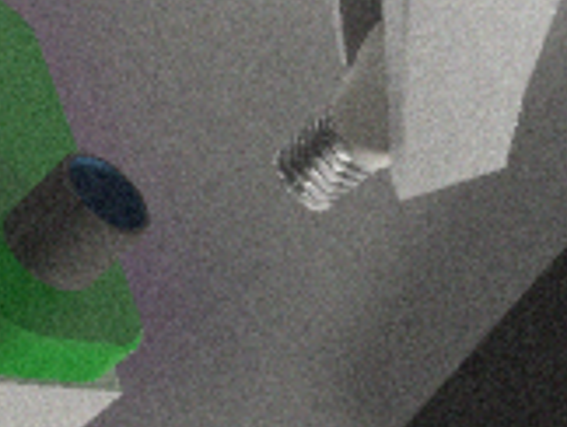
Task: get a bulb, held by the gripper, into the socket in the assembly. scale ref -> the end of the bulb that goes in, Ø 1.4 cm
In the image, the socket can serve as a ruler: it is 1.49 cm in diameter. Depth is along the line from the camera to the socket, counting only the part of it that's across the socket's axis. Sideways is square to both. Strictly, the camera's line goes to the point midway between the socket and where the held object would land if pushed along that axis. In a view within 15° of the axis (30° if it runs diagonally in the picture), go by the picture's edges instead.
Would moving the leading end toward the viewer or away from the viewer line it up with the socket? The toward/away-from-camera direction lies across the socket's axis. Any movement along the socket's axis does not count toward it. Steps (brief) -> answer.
Leading end at (300, 180), socket at (108, 193)
Gap along the axis ≈ 19.4 mm
Pushed straight in, it lands at (225, 245)
Its miss has a component of 47.3 px away from the viewer
Scale that way ≈ 2.83 px/mm
Offset = 47.3 / 2.83 = 16.7 mm
So: toward

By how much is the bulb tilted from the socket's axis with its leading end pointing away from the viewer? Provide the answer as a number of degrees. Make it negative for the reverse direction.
5

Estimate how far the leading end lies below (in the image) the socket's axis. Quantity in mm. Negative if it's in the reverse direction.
19.8

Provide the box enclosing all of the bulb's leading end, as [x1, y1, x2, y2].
[272, 148, 327, 212]

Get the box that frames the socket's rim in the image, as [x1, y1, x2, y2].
[68, 156, 145, 229]

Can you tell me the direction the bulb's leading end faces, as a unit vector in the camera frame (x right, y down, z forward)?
[-0.74, 0.54, 0.40]

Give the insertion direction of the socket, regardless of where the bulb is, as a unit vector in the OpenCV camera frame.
[-0.74, 0.60, 0.32]

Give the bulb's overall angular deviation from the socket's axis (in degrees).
6
